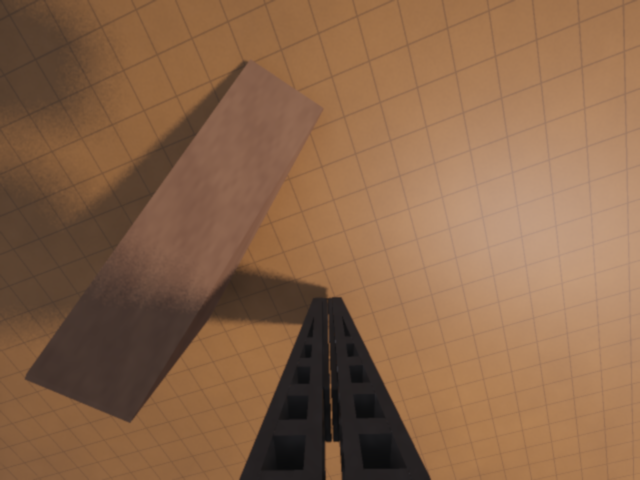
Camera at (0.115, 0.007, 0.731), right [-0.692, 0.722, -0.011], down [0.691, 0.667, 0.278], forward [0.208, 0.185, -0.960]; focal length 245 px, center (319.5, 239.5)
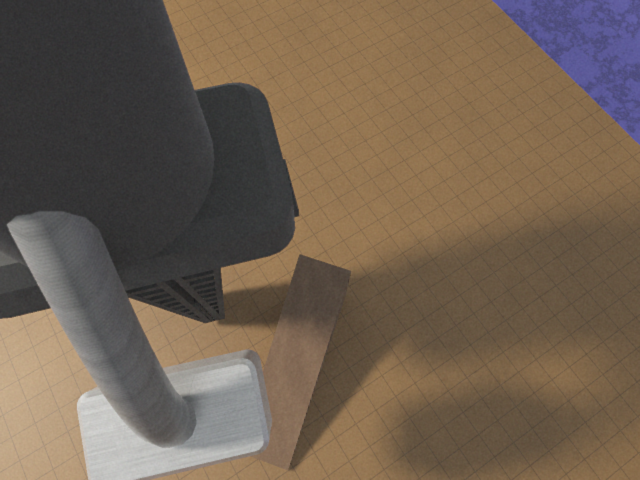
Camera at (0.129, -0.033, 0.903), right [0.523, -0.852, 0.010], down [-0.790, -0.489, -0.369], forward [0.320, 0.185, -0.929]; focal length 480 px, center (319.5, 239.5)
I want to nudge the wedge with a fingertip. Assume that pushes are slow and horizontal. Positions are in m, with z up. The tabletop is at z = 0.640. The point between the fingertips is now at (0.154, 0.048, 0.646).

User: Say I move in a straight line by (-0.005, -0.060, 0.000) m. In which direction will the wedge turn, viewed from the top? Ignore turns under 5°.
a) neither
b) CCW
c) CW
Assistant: b
